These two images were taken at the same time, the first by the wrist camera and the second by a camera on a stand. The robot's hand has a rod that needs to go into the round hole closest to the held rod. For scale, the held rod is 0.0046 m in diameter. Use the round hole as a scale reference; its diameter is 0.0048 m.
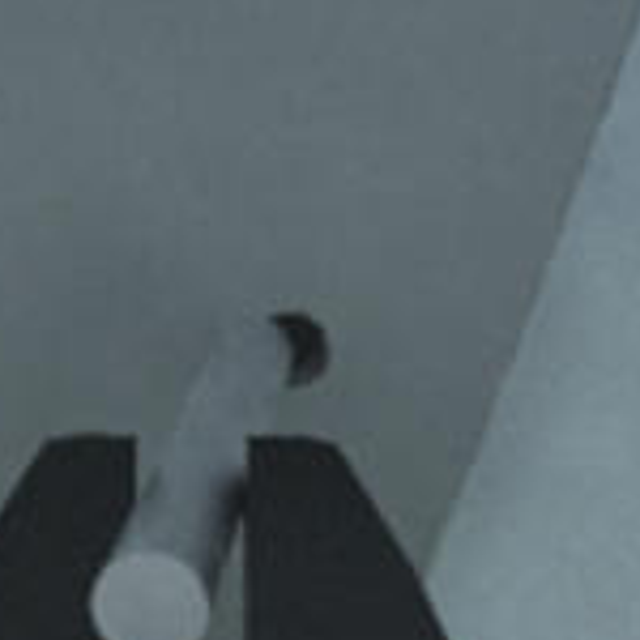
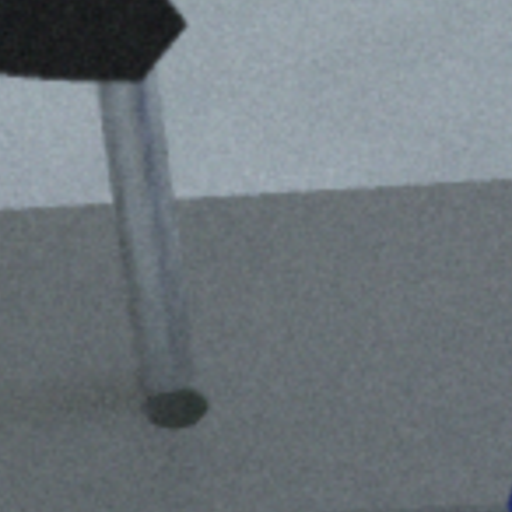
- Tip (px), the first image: (253, 353)
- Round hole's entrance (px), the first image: (289, 352)
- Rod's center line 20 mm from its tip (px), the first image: (219, 438)
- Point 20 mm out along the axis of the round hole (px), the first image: (317, 434)
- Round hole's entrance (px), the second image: (175, 407)
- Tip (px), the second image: (166, 376)
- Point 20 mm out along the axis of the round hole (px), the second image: (159, 200)
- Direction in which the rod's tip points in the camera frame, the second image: [0.15, 0.84, 0.52]
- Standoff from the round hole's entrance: 1.3 mm
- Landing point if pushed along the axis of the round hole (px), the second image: (167, 389)
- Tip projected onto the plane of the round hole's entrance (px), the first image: (252, 349)
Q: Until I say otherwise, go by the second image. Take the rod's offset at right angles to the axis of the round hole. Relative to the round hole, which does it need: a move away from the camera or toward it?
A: toward
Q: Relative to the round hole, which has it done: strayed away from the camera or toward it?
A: away
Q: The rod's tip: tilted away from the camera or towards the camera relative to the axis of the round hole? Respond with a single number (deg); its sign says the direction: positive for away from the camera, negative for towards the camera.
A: -8
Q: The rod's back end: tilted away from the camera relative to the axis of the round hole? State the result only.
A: Yes
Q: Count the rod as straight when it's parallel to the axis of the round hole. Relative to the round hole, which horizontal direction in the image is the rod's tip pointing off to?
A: Right
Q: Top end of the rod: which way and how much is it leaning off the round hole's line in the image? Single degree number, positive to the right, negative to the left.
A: -3°
